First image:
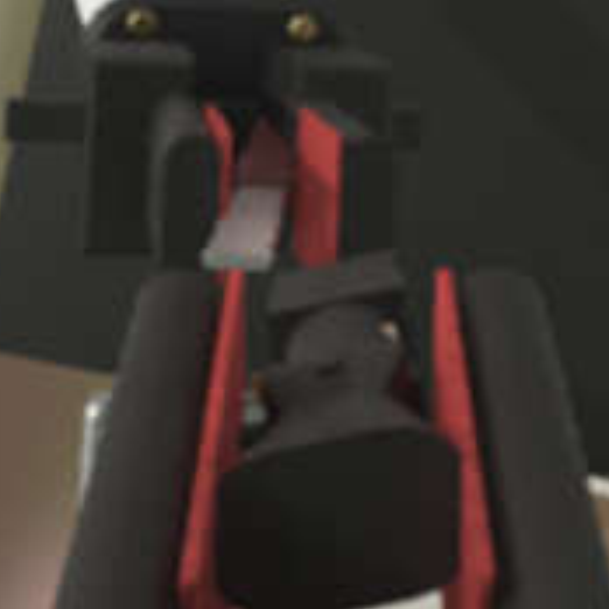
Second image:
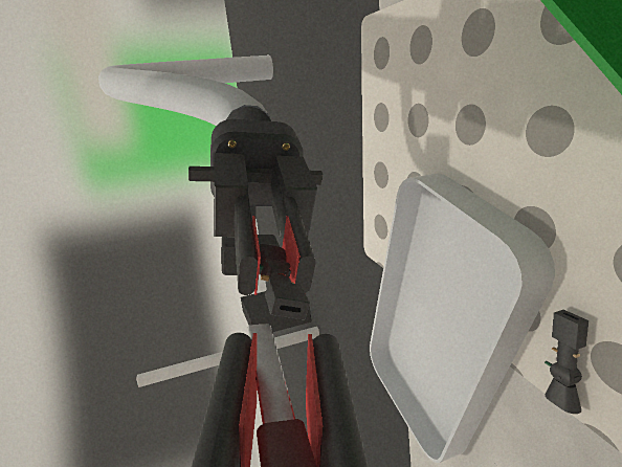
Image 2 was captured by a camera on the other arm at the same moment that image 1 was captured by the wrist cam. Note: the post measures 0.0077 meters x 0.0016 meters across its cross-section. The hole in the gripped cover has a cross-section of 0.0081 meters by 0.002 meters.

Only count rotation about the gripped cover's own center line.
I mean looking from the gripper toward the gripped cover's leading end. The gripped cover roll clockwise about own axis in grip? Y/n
No

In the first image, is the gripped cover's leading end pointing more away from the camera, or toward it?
Away
